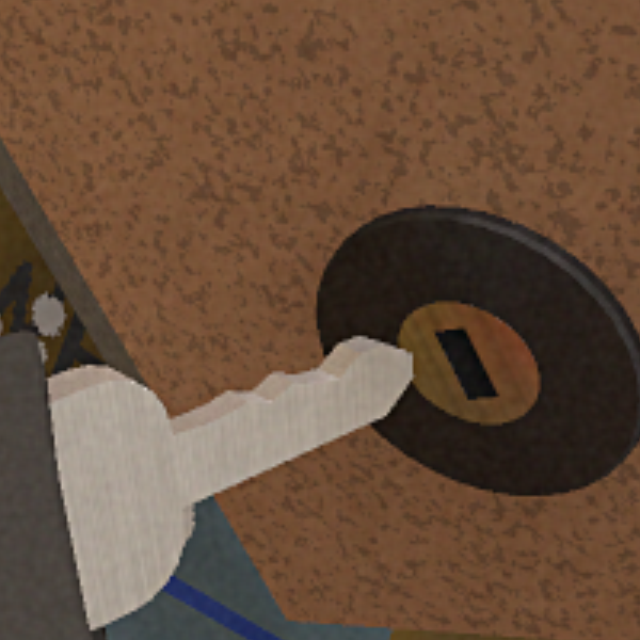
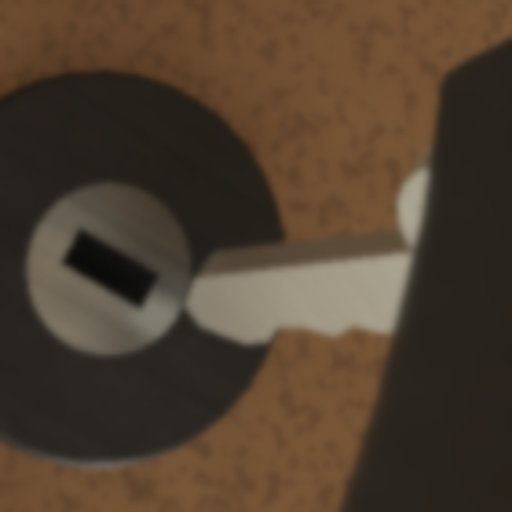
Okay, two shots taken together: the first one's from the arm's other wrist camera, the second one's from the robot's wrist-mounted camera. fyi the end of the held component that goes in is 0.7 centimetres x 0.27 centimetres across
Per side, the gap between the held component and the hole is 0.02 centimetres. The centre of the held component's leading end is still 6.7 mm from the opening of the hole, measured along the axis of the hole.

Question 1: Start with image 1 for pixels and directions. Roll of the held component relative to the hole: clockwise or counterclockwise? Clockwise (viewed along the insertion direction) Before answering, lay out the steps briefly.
Across its tip, its midline runs from [401, 349] to [402, 371]
Matched to the hole, that would run from [398, 349] to [404, 372]
So it's rolled about 17° clockwise
Answer: clockwise
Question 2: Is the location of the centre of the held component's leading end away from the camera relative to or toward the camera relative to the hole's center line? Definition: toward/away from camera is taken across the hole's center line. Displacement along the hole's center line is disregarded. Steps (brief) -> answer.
Image 1: tip at [401, 360], hole at [466, 364]
Image 2: tip at [201, 302], hole at [110, 269]
Let g be the gap along the axis, d the offset away from image 1's camera, and s the offset to the right in image 1
s ≈ -4.3 mm
In image 1 it looks 2.9 mm out along the axis: 0.73 g + 0.68 d + 0.01 s = 2.9
In image 2 it looks 2.3 mm across the axis (down is positive): -0.99 d + 0.12 s = 2.3
Solving: g = 6.7 mm, d = -2.8 mm
Answer: toward
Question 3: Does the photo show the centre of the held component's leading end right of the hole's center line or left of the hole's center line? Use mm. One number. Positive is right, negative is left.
-4.3
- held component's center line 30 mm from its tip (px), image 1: [98, 496]
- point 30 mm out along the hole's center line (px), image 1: [277, 586]
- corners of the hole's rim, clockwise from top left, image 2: [79, 226], [160, 274], [141, 310], [59, 263]
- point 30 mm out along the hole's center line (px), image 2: [286, 274]
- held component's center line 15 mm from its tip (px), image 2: [354, 286]
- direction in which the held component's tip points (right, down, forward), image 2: [-0.78, 0.09, 0.62]
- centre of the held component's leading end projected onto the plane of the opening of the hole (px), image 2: [166, 300]
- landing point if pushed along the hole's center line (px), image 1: [441, 315]
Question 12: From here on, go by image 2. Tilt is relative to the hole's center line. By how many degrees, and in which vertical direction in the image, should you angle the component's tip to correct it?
6° up
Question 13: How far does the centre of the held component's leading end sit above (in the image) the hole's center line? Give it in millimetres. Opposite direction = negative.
-2.2
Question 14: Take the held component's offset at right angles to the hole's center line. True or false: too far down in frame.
True
